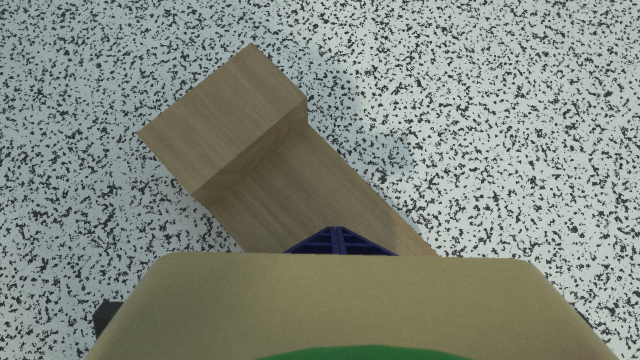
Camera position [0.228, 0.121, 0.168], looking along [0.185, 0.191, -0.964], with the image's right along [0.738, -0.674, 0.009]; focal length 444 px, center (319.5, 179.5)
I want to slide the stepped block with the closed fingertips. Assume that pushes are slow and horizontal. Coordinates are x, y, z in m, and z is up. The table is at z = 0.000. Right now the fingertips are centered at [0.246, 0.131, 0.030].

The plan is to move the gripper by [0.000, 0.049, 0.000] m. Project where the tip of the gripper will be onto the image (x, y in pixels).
[235, 130]

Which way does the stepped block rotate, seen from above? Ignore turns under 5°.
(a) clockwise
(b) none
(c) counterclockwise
b

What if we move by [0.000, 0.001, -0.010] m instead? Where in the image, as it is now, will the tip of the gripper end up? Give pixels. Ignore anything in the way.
[331, 240]

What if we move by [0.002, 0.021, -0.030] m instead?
[298, 207]

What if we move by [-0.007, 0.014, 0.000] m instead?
[289, 220]

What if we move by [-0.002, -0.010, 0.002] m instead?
[352, 267]

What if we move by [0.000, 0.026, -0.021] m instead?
[283, 193]

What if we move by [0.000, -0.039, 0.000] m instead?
[424, 336]

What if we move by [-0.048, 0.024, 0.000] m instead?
[164, 287]
